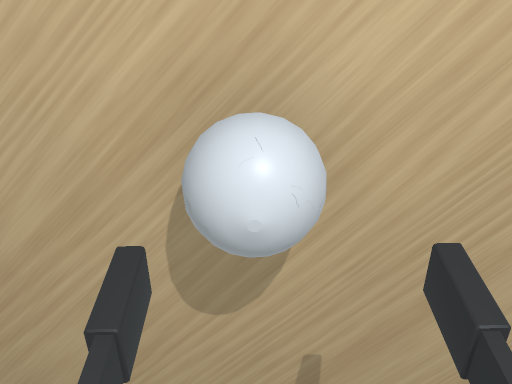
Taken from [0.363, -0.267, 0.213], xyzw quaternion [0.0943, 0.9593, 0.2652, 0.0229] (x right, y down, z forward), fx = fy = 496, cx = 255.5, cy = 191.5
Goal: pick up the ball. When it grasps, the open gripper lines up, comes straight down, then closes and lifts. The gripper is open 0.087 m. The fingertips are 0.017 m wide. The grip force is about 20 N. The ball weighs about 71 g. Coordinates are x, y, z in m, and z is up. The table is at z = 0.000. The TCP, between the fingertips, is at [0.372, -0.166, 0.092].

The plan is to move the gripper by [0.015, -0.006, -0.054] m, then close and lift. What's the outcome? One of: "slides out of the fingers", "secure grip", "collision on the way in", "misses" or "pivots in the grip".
secure grip

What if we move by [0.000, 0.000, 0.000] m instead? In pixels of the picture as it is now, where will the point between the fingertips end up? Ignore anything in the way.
[287, 268]
